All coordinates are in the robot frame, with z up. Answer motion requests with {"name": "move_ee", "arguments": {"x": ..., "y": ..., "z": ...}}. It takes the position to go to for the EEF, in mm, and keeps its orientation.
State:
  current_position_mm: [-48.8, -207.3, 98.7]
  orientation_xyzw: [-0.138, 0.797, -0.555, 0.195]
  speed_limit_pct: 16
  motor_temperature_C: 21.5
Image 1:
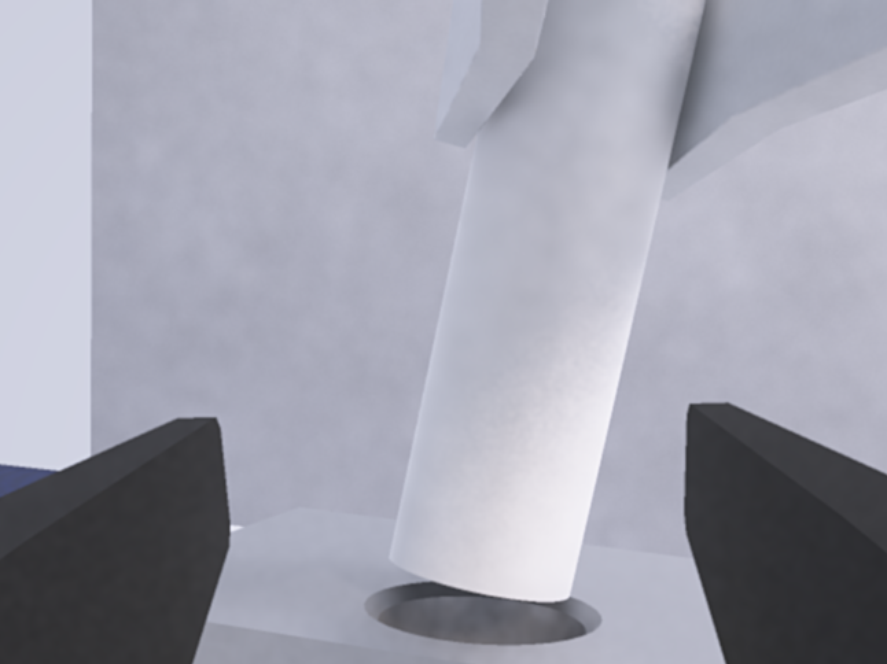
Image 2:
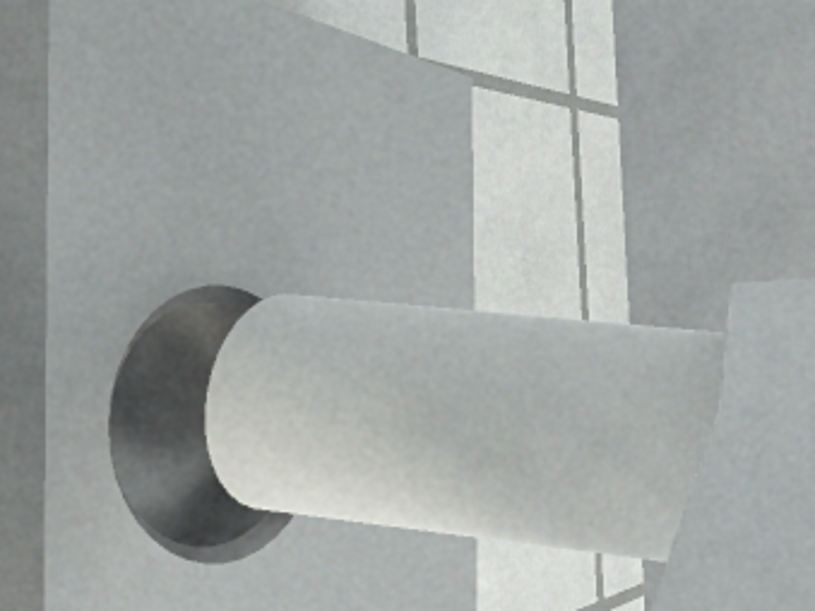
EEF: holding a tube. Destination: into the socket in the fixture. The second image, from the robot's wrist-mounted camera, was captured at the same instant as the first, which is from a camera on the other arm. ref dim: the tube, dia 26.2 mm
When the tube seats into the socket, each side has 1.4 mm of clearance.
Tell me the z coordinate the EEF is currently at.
98.7

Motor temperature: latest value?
21.5 C
